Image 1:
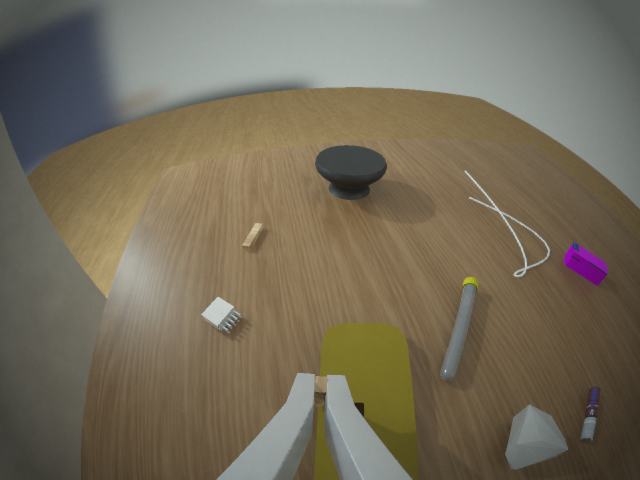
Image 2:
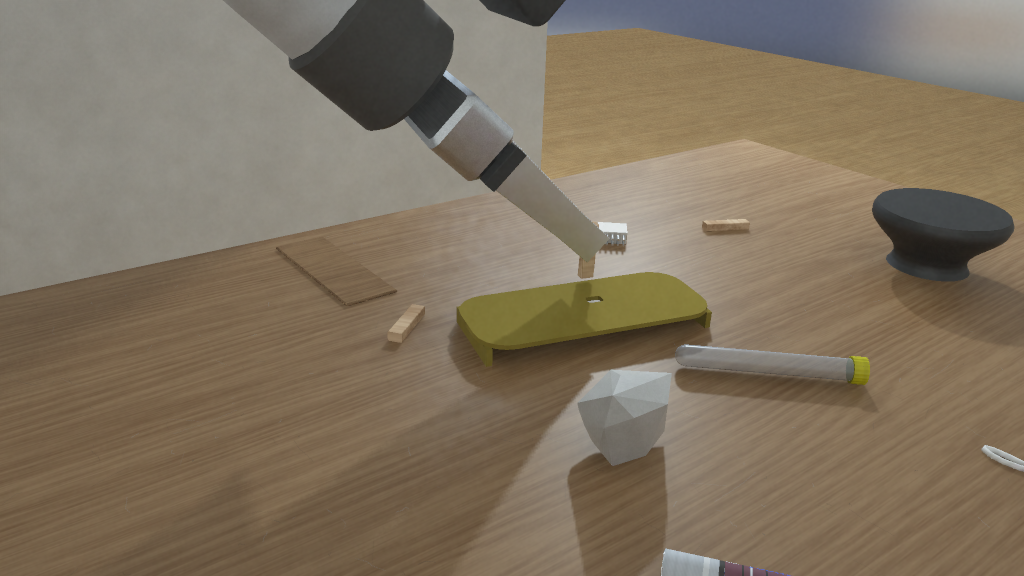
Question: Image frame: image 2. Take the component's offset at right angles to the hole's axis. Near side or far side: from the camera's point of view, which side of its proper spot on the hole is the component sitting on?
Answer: Far side
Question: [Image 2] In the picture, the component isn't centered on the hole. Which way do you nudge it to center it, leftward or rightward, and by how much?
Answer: Rightward, 5.6 mm
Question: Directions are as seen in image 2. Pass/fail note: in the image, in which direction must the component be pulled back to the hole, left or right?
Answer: Right
